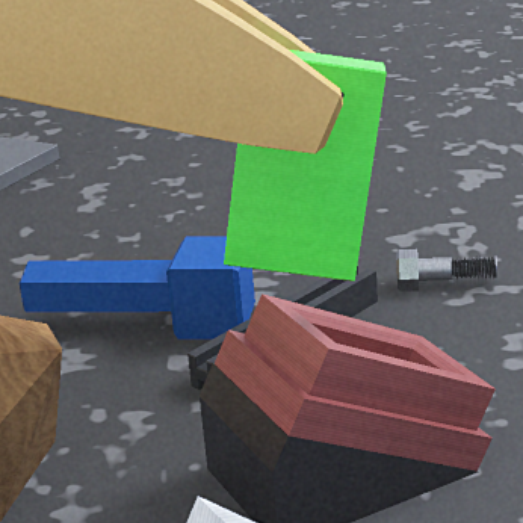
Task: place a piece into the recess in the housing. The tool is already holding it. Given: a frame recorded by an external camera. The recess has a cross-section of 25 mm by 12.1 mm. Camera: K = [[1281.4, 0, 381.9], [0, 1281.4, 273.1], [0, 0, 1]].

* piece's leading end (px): [289, 266]
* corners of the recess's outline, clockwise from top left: [301, 312], [416, 342], [456, 370], [338, 341]
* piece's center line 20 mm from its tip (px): [306, 140]
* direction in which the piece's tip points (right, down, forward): [-0.15, 0.93, 0.33]
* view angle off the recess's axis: 78.6°
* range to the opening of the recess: 21.0 cm
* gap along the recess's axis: 7.6 mm
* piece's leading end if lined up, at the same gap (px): [398, 300]
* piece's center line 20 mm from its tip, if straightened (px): [339, 146]

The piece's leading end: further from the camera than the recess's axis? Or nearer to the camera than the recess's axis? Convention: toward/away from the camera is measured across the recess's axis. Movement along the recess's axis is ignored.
nearer

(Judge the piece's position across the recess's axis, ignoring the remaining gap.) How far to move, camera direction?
10.6 mm away from the camera.

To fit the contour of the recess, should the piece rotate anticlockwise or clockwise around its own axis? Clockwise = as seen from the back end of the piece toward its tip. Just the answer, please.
anticlockwise

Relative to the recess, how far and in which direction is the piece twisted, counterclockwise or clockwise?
It's twisted 28.9° clockwise.

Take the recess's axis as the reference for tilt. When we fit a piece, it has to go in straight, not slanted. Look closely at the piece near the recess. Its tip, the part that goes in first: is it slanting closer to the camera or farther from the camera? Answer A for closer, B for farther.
B

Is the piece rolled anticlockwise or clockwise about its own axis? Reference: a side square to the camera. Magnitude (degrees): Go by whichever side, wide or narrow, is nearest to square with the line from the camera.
1.4° anticlockwise
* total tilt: 17.5°
